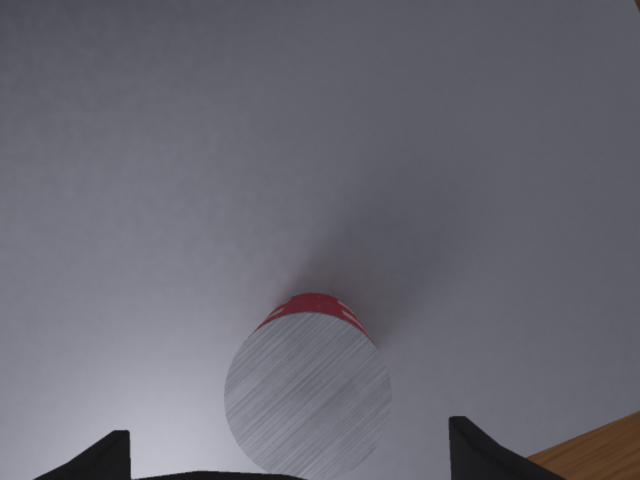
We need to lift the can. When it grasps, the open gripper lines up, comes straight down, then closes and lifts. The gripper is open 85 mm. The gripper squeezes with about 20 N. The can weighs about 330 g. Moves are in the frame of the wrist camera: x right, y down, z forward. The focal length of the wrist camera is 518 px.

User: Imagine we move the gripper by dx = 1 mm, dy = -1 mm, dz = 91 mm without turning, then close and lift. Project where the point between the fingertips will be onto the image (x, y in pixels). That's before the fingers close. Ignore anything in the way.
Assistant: (303, 374)

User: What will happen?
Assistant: It's held firmly, and lifts cleanly.

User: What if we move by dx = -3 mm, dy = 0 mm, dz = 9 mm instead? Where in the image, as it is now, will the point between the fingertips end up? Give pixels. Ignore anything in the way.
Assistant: (282, 450)

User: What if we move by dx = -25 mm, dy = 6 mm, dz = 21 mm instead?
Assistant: (213, 456)

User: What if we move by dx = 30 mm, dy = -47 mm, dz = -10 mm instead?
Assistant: (408, 291)

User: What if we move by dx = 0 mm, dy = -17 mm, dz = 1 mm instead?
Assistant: (292, 397)
